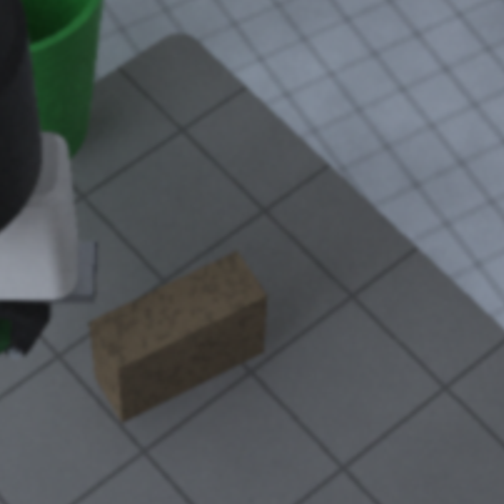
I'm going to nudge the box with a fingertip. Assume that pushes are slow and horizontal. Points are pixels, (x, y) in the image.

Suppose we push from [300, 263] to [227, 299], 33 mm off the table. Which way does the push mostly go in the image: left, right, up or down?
left

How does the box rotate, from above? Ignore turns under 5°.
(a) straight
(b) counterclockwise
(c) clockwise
a
